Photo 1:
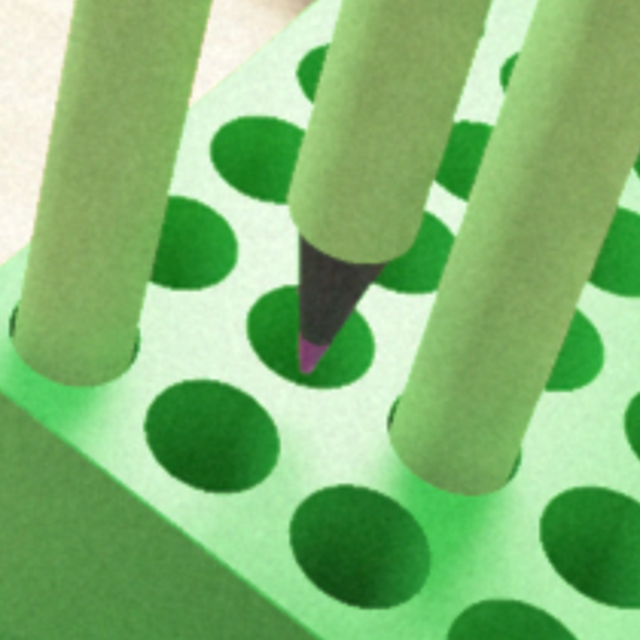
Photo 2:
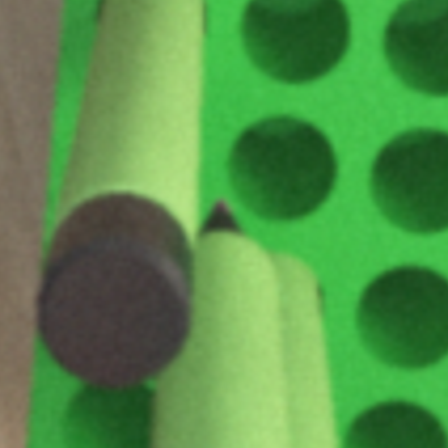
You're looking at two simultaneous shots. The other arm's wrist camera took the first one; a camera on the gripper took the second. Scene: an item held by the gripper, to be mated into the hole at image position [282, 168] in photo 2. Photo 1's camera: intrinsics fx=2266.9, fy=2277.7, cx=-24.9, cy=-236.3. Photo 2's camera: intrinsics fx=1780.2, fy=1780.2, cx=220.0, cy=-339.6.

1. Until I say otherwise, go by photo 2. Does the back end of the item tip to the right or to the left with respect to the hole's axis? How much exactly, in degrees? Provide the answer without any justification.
0.0 deg
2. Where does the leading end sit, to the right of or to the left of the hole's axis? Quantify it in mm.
10 mm left
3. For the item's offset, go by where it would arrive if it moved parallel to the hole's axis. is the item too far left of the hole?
yes
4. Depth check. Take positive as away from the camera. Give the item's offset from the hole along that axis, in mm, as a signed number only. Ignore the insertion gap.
+3
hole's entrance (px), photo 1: (310, 335)
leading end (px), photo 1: (305, 367)
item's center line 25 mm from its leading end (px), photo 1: (344, 238)
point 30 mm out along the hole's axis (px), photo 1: (356, 183)
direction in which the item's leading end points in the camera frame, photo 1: [-0.11, 0.80, 0.59]
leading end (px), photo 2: (220, 203)
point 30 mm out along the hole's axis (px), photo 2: (289, 248)
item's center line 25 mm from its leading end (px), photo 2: (220, 273)
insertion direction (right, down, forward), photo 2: [0.00, -0.10, 1.00]
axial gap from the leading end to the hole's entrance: 6 mm
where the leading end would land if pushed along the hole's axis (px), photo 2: (220, 189)
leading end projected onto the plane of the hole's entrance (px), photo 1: (297, 395)
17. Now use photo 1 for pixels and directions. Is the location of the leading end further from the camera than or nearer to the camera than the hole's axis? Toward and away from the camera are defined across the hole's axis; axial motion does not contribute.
nearer
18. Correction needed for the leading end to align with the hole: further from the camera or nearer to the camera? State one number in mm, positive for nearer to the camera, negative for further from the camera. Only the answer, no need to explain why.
-10
